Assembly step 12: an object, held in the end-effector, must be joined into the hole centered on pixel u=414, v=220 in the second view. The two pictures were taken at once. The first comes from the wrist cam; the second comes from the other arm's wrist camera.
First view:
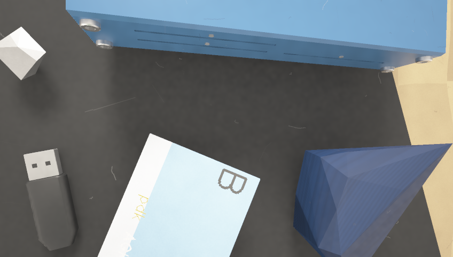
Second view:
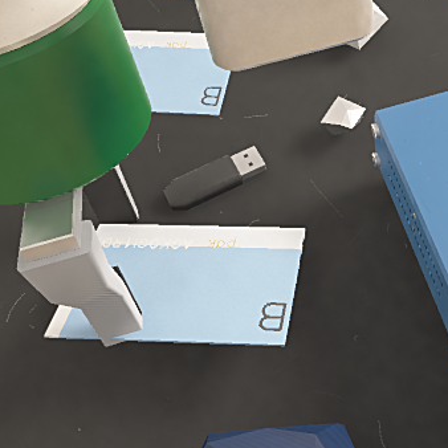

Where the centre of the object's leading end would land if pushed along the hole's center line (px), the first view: (206, 51)
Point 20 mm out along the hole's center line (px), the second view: (362, 236)
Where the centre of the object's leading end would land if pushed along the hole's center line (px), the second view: (414, 245)

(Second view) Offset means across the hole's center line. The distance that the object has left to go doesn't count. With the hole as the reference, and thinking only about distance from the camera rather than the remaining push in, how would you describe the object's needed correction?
Closer to the camera
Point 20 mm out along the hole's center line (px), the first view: (208, 90)
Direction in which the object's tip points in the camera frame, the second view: [1.00, 0.01, -0.09]

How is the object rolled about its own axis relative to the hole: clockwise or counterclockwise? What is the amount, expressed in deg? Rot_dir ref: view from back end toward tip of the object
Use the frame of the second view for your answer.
14 degrees counterclockwise
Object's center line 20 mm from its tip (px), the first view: (187, 197)
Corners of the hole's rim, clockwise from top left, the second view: (390, 162), (441, 283), (441, 285), (390, 164)

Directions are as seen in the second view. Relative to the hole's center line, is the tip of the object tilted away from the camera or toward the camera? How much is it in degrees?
12 degrees toward

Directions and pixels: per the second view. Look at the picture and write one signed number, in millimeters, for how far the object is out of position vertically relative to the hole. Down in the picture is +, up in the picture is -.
+9.0 mm
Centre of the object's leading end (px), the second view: (295, 282)
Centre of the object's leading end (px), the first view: (205, 155)

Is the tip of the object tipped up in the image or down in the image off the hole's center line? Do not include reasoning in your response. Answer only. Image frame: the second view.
Down

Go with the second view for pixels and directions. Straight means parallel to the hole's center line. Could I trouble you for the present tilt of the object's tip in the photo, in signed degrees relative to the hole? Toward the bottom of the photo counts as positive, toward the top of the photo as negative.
+18°
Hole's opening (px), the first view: (209, 38)
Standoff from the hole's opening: 47.0 mm
